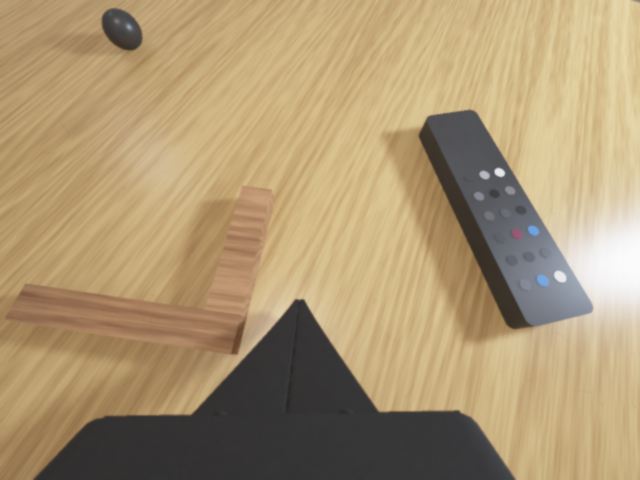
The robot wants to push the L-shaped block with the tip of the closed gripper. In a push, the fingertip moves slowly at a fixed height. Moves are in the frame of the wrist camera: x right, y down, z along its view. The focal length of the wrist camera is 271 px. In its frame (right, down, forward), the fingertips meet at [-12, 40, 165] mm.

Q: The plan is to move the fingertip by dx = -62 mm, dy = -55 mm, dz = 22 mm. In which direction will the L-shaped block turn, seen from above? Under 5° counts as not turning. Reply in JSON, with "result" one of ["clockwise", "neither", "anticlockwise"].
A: {"result": "anticlockwise"}

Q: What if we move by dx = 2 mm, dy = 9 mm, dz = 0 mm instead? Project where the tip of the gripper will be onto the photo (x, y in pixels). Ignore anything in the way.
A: [302, 321]

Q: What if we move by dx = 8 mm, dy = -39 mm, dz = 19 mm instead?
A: [314, 241]

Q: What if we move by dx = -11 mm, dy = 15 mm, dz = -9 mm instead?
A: [278, 336]
